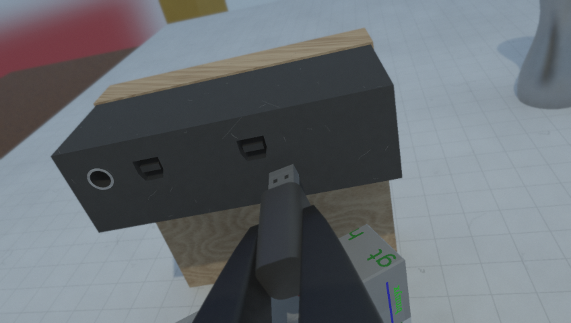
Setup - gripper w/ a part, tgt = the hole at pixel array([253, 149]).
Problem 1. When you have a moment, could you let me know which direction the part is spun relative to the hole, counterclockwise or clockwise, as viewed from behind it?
Counterclockwise
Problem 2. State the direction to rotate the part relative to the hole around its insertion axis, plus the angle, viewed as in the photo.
clockwise, 12°
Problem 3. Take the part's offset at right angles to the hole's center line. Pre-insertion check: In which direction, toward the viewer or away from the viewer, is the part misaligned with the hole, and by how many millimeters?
Away from the viewer, 6.2 mm
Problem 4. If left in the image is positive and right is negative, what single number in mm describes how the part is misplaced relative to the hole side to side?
-10.6 mm
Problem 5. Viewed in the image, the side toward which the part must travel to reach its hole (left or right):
Left
